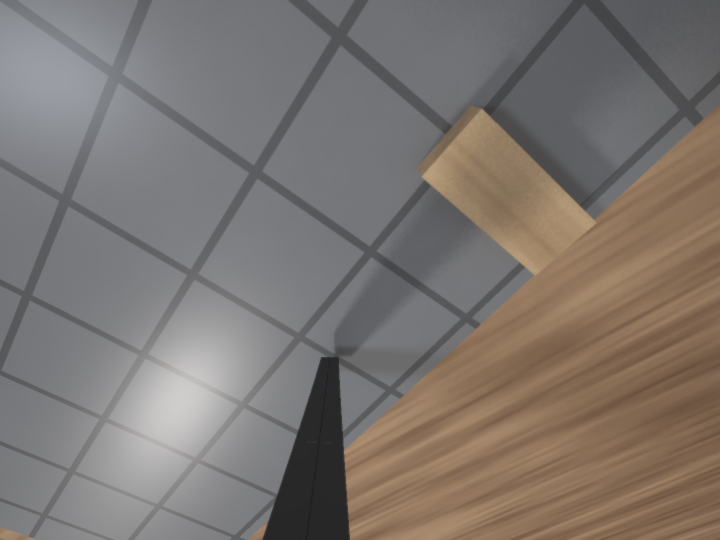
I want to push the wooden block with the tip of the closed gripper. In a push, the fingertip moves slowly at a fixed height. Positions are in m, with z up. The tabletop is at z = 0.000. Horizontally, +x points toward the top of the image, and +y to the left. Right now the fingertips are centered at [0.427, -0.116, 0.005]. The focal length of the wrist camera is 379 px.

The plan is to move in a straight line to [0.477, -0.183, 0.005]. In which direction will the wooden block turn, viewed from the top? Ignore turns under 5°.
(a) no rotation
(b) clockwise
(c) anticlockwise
c

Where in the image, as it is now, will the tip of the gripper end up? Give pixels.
[553, 234]

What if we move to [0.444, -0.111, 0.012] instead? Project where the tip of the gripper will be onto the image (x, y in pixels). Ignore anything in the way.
[309, 339]

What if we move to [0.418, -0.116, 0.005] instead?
[331, 385]
